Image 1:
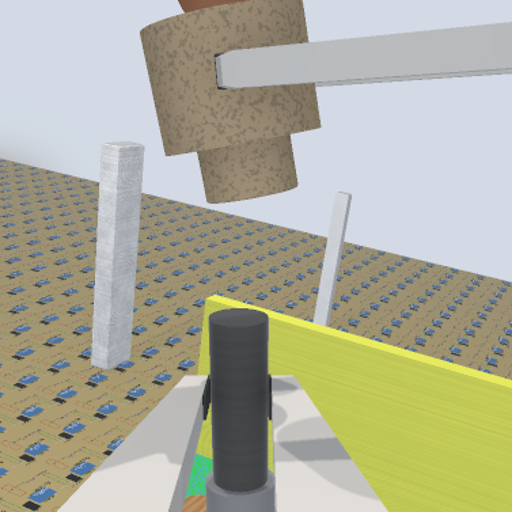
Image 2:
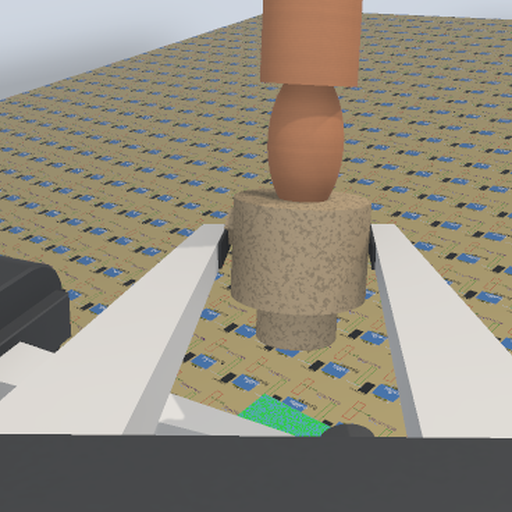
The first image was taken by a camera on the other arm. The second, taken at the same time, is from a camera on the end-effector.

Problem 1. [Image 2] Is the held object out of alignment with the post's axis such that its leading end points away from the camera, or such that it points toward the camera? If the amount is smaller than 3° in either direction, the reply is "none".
Toward

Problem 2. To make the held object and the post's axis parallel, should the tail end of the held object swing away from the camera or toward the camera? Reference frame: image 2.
Toward

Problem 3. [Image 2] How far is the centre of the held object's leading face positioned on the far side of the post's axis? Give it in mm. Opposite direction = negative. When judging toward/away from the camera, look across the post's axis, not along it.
-0.4

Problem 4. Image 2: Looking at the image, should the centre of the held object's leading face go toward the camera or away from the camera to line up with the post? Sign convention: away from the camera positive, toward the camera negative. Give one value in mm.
0.4

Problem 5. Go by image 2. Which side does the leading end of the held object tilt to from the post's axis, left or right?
Left

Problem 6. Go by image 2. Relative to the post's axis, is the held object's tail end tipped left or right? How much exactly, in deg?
Right, 7°
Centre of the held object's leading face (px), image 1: (252, 194)
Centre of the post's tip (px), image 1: (238, 317)
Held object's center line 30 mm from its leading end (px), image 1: (223, 32)
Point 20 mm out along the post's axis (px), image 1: (237, 229)
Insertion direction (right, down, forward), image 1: [0.00, 0.93, 0.37]
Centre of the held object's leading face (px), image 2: (295, 337)
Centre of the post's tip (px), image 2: (347, 440)
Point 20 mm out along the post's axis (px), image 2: (343, 367)
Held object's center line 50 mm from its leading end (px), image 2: (306, 119)
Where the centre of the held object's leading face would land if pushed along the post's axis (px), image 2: (303, 443)
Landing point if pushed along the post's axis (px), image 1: (253, 331)
